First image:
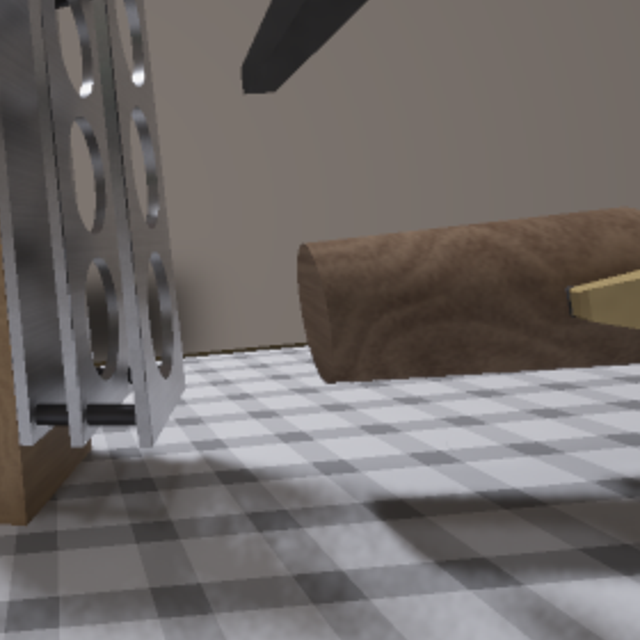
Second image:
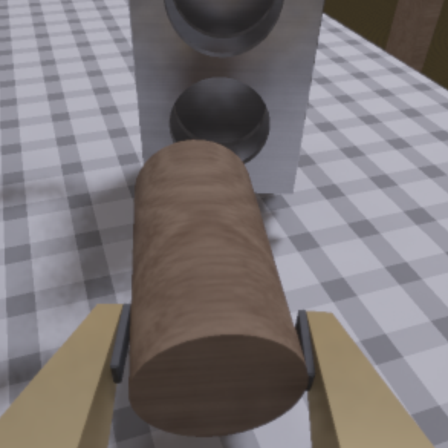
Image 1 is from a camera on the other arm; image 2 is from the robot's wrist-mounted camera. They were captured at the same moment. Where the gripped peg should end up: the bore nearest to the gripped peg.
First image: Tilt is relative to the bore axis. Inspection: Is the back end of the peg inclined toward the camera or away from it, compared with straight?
The back end is inclined 7° away from the camera.
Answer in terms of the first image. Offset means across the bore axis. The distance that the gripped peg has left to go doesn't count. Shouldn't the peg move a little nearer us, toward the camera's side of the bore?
No
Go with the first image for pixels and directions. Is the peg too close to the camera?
Yes.
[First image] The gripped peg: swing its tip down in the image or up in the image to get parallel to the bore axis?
Up
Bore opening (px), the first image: (161, 314)
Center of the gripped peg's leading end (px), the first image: (313, 312)
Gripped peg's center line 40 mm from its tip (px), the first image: (514, 294)
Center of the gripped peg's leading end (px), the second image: (193, 193)
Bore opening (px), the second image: (219, 127)
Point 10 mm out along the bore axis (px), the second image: (218, 143)
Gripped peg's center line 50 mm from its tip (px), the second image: (212, 340)
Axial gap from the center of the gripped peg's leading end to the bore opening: 35.6 mm
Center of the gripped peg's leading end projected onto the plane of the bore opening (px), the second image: (199, 128)
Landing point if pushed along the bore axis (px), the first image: (157, 320)
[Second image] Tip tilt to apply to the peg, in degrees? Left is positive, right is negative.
-7°
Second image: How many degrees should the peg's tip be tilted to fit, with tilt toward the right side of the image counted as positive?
7°
